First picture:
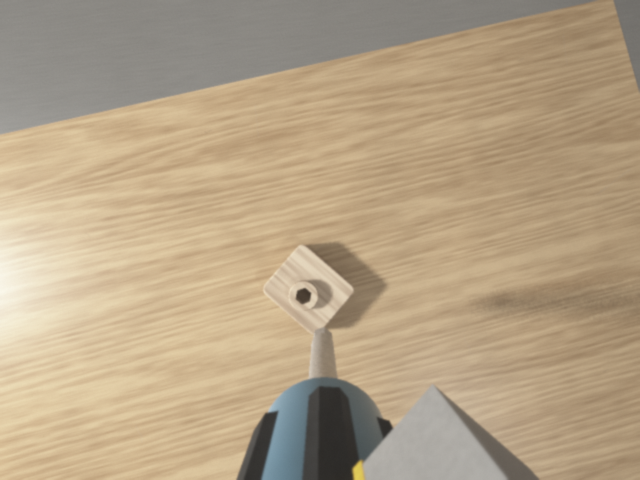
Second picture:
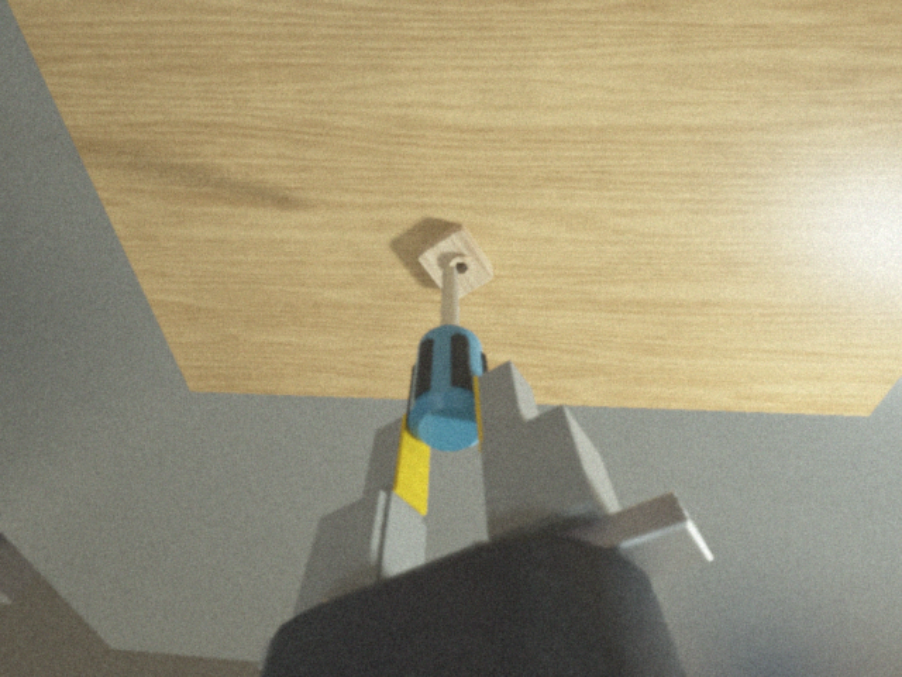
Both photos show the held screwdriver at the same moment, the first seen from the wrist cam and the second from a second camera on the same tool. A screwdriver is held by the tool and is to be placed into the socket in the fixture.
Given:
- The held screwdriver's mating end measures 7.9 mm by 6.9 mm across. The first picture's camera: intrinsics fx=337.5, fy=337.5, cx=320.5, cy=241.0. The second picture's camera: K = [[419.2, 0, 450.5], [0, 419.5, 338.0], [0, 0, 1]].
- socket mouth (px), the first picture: (303, 296)
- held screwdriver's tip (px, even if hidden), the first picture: (322, 336)
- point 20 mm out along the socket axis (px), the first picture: (302, 301)
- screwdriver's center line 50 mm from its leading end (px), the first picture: (323, 393)
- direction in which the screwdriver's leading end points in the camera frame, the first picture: [0.00, 0.00, 1.00]
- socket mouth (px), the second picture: (460, 268)
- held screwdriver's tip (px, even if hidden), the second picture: (450, 272)
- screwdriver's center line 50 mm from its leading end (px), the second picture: (449, 324)
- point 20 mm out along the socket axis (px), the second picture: (459, 284)
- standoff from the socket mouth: 32.9 mm
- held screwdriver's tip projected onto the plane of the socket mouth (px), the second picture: (452, 246)
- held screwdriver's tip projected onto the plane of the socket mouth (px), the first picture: (319, 320)
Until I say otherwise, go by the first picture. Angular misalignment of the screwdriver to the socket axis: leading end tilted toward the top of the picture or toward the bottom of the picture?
up
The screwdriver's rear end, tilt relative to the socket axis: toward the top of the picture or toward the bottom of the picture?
down
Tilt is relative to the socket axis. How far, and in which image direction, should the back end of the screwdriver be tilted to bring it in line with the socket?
2° to the right
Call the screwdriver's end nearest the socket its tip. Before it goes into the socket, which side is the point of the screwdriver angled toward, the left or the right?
It's angled toward the right.
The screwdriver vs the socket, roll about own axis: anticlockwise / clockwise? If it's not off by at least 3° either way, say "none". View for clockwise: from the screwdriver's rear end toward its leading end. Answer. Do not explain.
none
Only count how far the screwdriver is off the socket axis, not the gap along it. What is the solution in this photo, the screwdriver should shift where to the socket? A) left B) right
A
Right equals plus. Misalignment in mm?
7.9 mm
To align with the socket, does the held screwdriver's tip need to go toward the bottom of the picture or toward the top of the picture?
up
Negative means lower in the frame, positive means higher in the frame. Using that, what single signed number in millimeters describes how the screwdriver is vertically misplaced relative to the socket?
-11.7 mm
